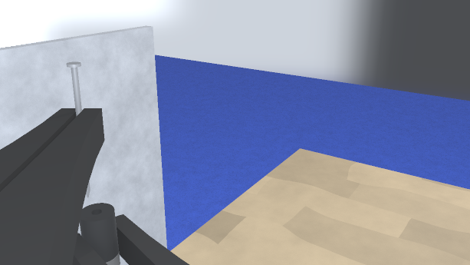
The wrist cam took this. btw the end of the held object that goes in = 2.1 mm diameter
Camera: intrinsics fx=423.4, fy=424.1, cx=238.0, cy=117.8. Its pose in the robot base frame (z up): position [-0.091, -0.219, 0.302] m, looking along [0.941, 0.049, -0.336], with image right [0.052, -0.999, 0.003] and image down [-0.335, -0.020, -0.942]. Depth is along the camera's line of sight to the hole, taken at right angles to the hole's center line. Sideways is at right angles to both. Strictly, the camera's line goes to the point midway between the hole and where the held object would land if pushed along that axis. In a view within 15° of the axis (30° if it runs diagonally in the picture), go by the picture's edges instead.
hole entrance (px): (96, 211)
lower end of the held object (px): (88, 197)
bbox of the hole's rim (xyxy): [91, 209, 102, 214]
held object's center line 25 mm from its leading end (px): (81, 136)
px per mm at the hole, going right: 2.8
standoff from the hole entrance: 0.0050 m
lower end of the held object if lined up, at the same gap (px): (95, 200)
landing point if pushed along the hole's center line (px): (89, 209)
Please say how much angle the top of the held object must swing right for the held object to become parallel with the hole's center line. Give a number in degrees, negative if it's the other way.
-1
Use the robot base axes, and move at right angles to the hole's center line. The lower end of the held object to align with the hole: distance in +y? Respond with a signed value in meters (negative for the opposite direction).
-0.0034
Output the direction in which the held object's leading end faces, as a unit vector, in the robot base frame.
[-0.01, 0.02, -1.00]
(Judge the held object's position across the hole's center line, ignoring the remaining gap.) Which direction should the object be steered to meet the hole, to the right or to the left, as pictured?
It should be steered to the right.
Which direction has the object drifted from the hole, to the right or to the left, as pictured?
It has drifted to the left.
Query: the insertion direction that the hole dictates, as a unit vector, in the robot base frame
[0.00, 0.00, -1.00]
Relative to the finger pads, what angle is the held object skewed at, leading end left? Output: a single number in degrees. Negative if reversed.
0
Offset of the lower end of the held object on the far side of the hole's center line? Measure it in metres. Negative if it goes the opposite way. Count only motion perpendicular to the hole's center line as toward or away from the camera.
0.0029
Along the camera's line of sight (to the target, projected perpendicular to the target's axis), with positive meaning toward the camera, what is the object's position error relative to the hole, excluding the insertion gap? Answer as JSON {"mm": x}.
{"mm": -2.9}
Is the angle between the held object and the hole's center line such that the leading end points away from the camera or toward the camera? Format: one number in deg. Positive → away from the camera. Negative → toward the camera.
0
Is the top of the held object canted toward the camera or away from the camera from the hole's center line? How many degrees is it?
0°
